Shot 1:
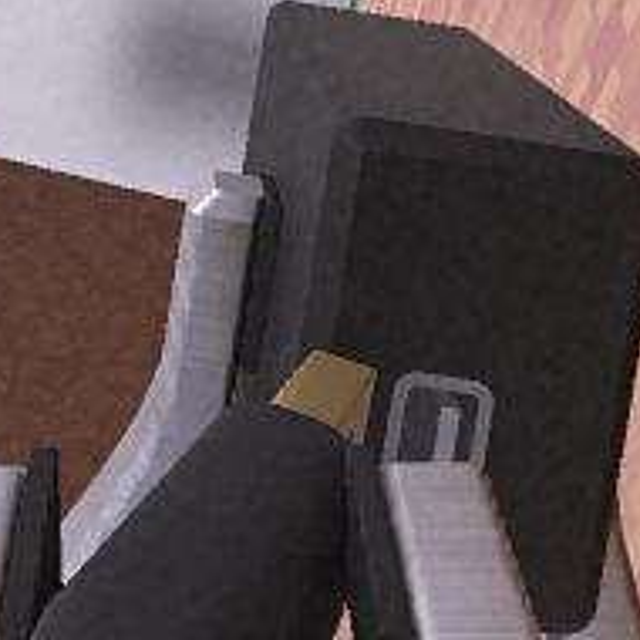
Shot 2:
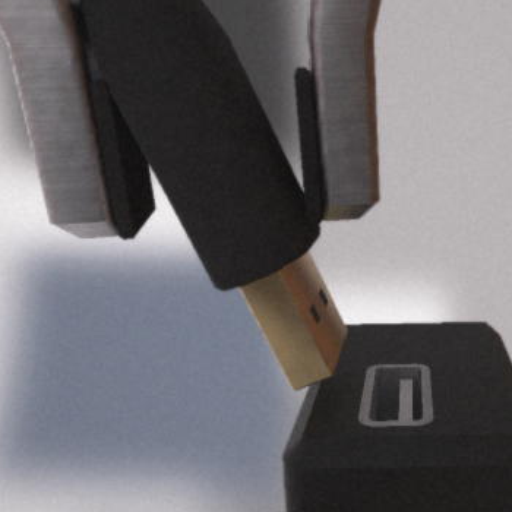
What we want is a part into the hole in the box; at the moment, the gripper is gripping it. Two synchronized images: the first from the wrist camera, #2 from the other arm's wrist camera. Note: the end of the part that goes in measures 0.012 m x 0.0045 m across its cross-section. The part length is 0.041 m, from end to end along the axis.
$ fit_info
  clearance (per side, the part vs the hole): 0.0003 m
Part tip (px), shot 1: (329,441)
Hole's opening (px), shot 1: (430,477)
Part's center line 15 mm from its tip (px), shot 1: (260,544)
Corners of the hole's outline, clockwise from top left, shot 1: (408,384), (480,395), (451,570), (379,559)
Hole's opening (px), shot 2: (397,391)
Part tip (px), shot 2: (323,359)
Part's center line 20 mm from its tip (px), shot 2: (238,190)
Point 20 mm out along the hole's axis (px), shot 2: (392,201)
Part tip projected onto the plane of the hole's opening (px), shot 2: (324,382)
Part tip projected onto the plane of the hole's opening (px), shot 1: (324,424)

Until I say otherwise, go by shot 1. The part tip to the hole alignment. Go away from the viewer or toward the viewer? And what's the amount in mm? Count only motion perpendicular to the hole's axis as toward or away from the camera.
6.1 mm away

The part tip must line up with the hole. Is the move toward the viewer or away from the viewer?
Away

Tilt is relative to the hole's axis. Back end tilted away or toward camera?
toward

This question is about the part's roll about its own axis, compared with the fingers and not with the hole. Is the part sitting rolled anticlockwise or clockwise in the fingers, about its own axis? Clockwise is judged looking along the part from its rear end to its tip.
Clockwise

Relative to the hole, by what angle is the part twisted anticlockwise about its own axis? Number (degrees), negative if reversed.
-2

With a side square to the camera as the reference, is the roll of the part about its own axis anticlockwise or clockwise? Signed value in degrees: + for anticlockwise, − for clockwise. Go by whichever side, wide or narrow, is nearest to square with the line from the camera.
21
